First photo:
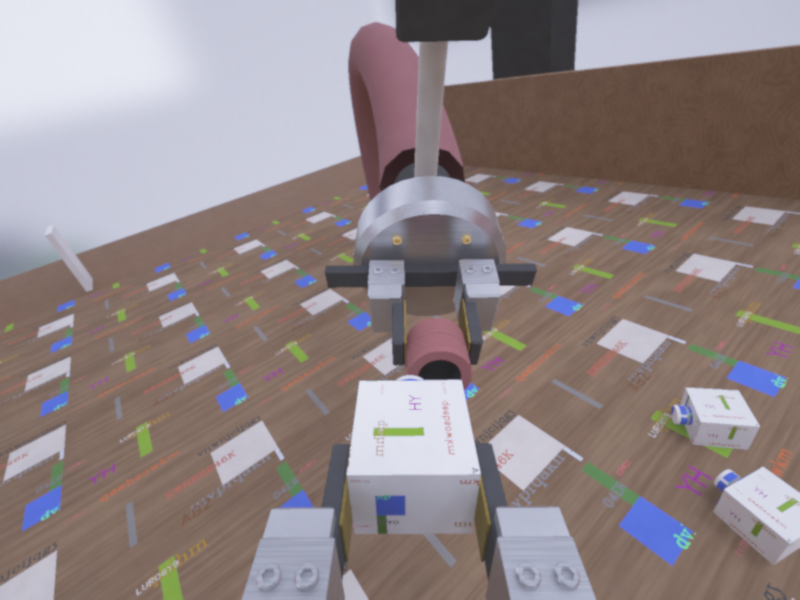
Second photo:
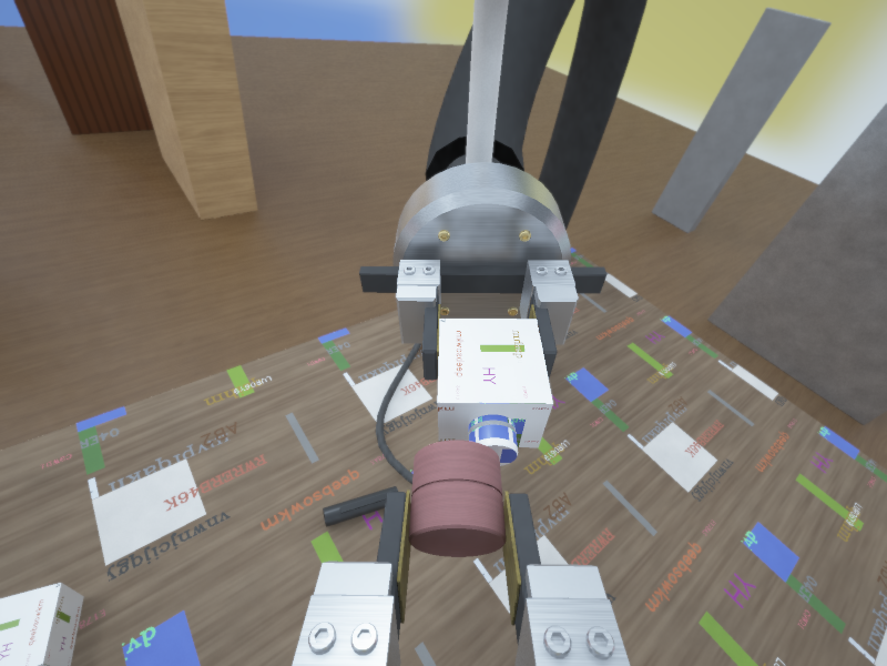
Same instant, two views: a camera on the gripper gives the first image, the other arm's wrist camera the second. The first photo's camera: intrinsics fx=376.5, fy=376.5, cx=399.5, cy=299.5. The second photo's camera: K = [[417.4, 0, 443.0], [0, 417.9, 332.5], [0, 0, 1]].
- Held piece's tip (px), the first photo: (409, 389)
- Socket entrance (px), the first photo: (439, 376)
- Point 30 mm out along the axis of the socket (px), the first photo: (447, 437)
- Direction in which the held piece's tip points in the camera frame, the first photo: [0.00, -0.50, 0.87]
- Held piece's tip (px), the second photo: (493, 456)
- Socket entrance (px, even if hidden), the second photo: (456, 460)
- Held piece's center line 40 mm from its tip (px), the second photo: (486, 359)
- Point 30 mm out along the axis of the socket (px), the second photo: (456, 381)
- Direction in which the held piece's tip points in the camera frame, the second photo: [-0.01, 0.73, -0.68]
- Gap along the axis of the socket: 3.3 mm
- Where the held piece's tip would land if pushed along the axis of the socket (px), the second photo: (494, 466)
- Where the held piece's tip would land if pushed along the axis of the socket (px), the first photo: (409, 383)
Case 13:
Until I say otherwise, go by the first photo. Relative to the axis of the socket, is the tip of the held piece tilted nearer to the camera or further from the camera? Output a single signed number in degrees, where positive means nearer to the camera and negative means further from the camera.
0.0
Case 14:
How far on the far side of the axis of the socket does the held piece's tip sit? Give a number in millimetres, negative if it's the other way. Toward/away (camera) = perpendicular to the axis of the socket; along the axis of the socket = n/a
2.7
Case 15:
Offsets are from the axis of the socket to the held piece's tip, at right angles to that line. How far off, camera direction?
2.7 mm too far from the camera.
